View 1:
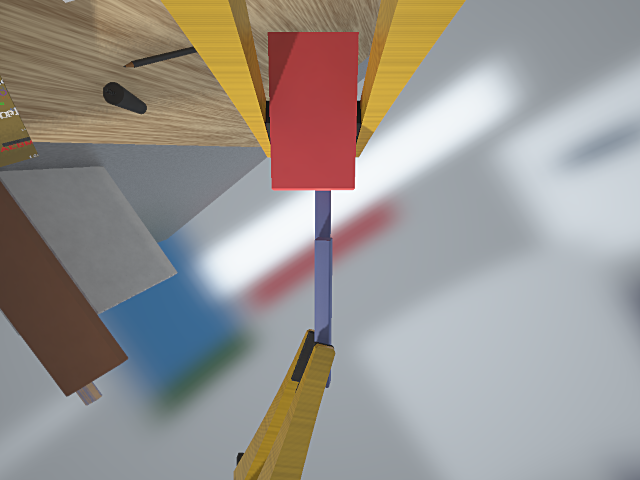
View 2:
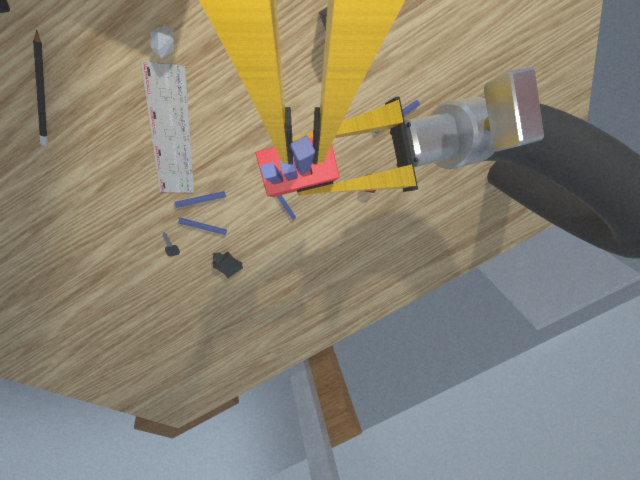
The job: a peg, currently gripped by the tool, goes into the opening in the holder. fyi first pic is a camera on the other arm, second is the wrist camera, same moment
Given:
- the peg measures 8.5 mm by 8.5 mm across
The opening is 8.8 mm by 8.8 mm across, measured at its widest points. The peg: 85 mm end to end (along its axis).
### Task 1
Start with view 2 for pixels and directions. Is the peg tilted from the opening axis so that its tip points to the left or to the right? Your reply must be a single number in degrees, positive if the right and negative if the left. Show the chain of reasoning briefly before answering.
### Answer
Tip at [302, 167]
50 mm back along its center line: [302, 158]
If it were straight, that would be at [302, 158]
The difference has a component of 0.0 px to the right
At about 1.82 px/mm, that's 0.0 / 1.82 = 0.0 mm
Its tail end leans asin(0.0 / 50) = 0° that way
So: 0
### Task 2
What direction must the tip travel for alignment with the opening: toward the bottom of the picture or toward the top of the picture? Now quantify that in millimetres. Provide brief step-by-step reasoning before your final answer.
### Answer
Tip at [302, 167], opening at [306, 170]
Gap along the axis ≈ 25.8 mm
Pushed straight in, it lands at [302, 171]
Its miss has a component of 1.1 px toward the bottom of the picture
Scale that way ≈ 1.29 px/mm
Offset = 1.1 / 1.29 = 0.9 mm
So: Up, 0.9 mm
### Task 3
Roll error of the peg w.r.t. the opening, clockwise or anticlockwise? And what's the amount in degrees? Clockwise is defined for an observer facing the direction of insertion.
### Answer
Anticlockwise, 13 deg
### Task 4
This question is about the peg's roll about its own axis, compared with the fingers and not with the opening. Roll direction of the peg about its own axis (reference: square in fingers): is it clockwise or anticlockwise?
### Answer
Anticlockwise
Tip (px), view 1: [323, 238]
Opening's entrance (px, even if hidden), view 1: [323, 189]
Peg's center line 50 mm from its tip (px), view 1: [323, 326]
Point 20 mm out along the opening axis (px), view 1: [323, 228]
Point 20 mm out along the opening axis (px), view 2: [306, 167]
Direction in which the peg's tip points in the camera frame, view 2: [-0.03, -0.13, 0.99]
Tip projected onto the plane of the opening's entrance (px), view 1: [324, 189]
